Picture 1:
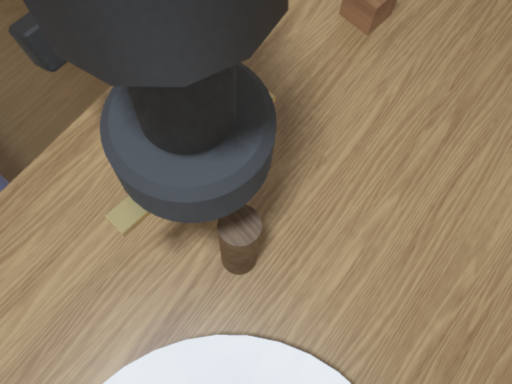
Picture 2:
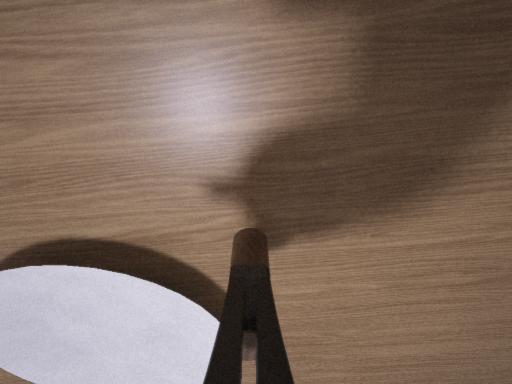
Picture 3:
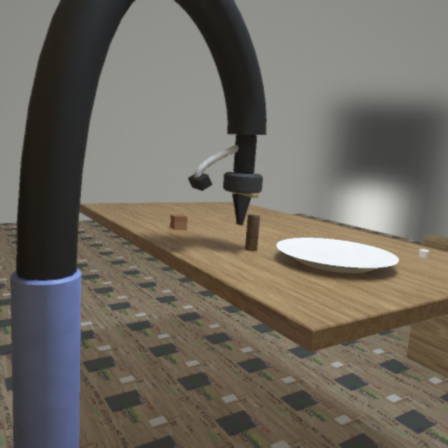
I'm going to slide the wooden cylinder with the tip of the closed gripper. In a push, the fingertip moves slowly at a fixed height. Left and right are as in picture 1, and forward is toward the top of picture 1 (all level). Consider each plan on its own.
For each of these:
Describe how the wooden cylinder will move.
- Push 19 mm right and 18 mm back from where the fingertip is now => It starts to tip over.
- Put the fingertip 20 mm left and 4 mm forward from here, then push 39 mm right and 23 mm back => It starts to tip over.
